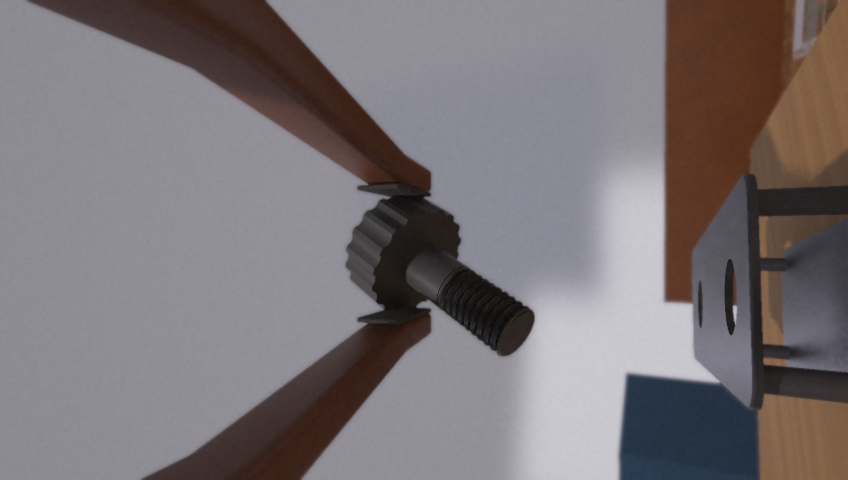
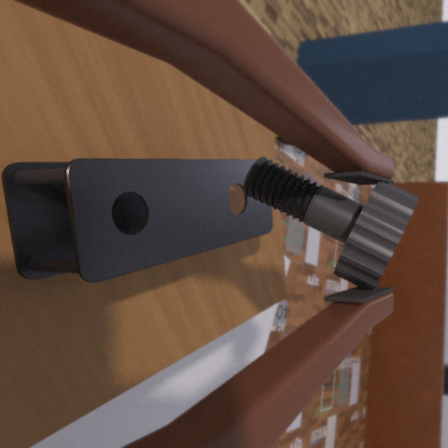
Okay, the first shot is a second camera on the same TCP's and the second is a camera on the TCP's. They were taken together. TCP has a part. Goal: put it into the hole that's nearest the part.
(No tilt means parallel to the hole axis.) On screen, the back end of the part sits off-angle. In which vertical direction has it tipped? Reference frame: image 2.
Down
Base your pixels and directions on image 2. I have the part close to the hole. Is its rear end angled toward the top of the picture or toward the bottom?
Bottom
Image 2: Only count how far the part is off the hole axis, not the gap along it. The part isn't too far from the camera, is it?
Yes, it is.
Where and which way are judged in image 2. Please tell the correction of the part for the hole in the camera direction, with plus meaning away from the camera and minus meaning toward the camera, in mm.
-9.2 mm
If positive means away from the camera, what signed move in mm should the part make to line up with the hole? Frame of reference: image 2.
-9.2 mm
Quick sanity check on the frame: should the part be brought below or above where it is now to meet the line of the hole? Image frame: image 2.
Below
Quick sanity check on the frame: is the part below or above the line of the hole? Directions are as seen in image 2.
Above
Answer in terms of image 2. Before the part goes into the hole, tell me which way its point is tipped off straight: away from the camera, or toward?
Toward
